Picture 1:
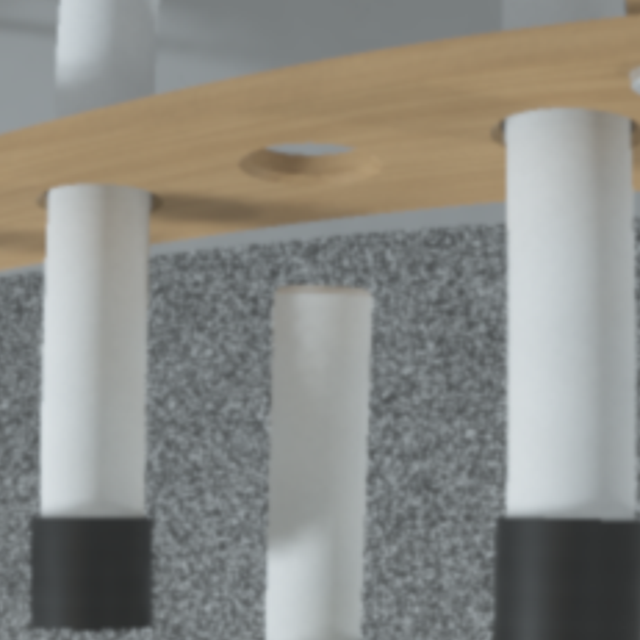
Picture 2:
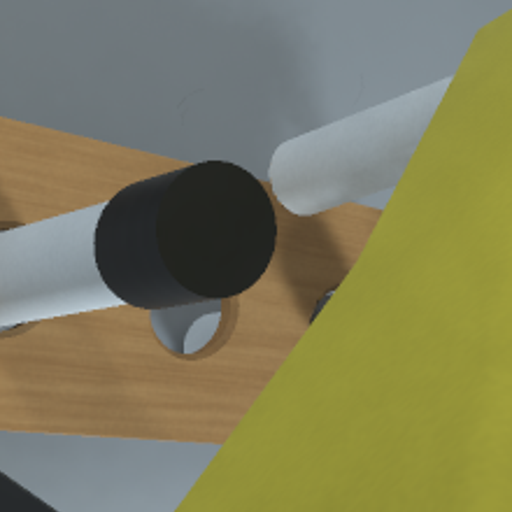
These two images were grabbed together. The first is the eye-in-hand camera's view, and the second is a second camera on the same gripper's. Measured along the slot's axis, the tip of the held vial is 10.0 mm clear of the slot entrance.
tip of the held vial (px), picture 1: (323, 288)
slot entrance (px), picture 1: (310, 165)
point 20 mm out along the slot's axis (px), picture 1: (308, 332)
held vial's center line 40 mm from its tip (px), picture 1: (314, 582)
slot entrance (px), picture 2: (194, 307)
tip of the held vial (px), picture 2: (296, 178)
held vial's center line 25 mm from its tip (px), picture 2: (403, 139)
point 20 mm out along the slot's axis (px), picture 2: (267, 295)
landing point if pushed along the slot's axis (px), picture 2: (262, 187)
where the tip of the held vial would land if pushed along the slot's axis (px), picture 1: (324, 217)
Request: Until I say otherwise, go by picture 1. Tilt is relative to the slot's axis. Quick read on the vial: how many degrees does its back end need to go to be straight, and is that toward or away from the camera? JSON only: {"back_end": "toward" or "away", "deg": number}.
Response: {"back_end": "toward", "deg": 8}
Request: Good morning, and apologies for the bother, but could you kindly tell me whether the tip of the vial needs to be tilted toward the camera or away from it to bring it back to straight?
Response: Away
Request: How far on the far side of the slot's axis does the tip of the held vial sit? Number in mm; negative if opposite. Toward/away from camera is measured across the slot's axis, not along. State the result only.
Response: 23.6
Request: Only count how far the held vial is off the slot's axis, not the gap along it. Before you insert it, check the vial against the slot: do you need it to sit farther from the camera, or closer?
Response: Closer
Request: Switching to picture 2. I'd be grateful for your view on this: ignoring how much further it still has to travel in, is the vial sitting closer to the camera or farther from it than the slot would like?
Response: farther
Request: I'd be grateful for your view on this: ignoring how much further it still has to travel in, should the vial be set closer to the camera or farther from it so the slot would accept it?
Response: closer
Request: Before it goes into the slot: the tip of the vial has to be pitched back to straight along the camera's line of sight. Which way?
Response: Away from the lens
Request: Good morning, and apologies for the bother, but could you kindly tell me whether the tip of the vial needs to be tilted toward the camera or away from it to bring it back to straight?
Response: Away
